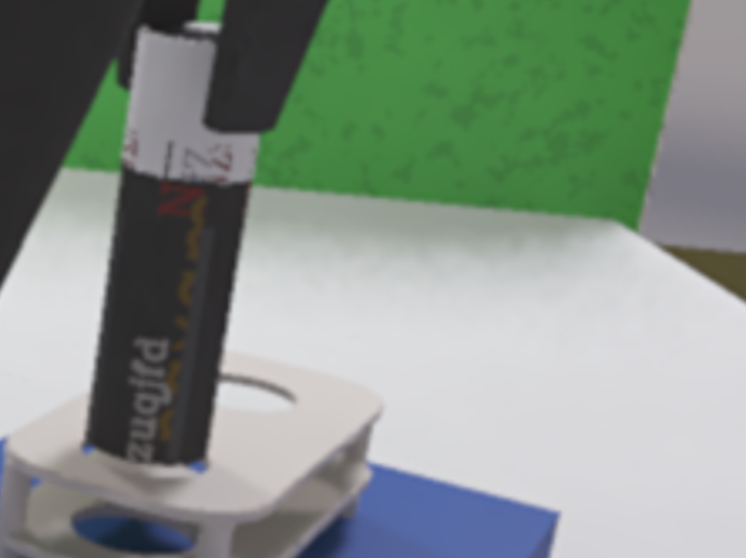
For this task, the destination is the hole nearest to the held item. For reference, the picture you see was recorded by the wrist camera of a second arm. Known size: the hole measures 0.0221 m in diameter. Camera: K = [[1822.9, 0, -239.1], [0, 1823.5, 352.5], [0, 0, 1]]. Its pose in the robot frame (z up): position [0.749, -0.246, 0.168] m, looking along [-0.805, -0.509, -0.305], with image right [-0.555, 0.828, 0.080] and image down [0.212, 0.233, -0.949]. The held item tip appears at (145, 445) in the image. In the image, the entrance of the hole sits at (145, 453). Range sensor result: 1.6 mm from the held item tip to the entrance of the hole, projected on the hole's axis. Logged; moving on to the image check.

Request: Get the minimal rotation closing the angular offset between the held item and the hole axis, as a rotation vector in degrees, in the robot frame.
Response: [0, 0, 0]
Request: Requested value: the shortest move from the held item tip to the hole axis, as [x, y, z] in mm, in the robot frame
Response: [-0.4, 0.0, 0.0]
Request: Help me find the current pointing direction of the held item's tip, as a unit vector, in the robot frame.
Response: [0.00, 0.01, -1.00]
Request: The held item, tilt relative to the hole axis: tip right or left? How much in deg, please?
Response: 0°
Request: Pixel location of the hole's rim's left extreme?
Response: (80, 443)
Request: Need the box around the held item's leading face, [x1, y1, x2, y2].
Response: [84, 424, 208, 467]
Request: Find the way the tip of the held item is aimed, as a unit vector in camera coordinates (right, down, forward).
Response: [-0.08, 0.95, 0.30]
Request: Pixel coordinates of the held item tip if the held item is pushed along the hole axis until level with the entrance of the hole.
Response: (144, 454)
